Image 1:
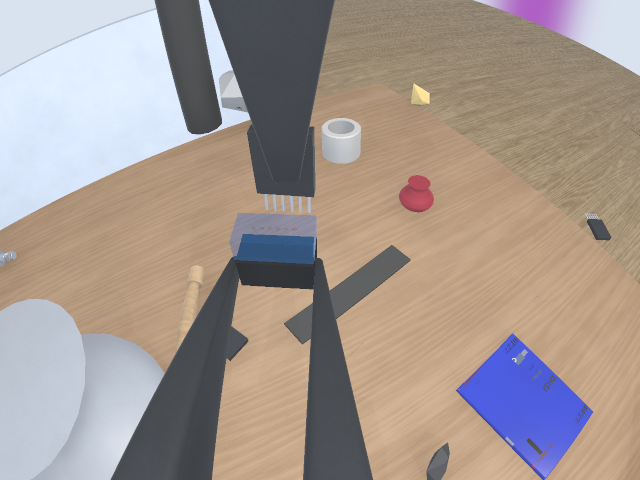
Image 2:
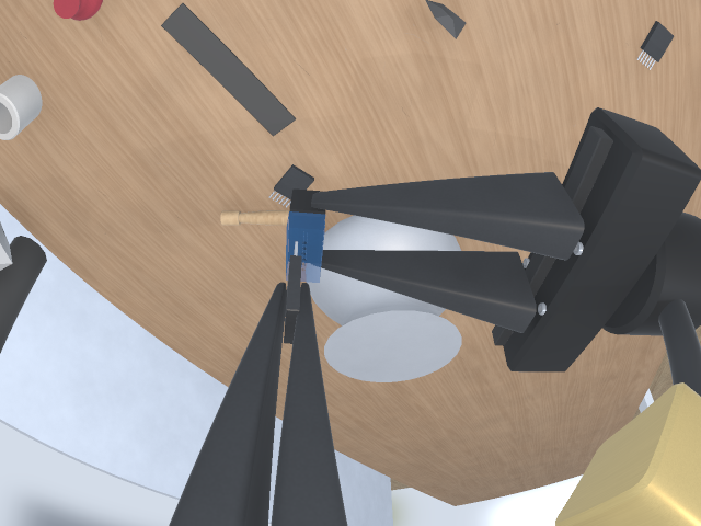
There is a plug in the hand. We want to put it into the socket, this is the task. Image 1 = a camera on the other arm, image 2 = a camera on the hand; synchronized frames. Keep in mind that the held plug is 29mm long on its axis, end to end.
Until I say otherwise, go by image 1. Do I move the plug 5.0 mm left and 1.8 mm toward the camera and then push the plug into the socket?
No. Tilt the plug's tail end 2° away from the camera, pivoting on its tip. Roll it 3° counterclockwise, as seen from its tail end. Then make that move, and slide it straight in.
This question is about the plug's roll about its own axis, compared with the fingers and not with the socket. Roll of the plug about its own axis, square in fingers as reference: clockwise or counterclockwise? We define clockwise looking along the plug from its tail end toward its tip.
clockwise
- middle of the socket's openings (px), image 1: x=273, y=228
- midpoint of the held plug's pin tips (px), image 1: x=288, y=210
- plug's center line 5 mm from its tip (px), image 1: x=286, y=198
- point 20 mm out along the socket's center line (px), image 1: x=266, y=176
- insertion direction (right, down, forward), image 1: [0.00, 0.67, 0.75]
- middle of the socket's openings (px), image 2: x=303, y=256
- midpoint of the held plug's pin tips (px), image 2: x=295, y=256
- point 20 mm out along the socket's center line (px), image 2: x=299, y=301
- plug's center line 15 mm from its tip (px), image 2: x=293, y=291
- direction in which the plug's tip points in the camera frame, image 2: [-0.06, -0.70, 0.71]
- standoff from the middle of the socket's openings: 5.1 mm
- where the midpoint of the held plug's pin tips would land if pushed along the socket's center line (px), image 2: x=296, y=246
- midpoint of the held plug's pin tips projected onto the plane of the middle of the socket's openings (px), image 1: x=289, y=222
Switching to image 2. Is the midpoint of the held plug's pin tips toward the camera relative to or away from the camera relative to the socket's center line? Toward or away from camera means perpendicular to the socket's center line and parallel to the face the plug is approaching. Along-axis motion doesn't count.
toward
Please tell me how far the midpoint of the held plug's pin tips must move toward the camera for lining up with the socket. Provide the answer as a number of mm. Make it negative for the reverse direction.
-4.4
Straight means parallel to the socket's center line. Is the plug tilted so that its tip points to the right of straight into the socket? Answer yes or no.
no
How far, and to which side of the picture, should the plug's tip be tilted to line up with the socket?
2° to the right
